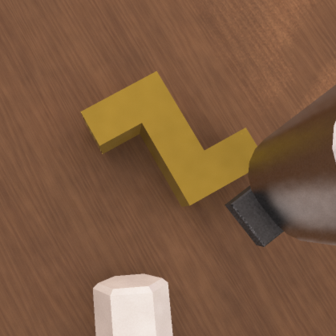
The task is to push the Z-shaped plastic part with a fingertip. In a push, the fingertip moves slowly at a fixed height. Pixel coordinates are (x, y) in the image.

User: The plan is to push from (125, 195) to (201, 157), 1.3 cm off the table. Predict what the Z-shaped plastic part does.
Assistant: It slides, and turns counterclockwise by about 30° (seen from above).
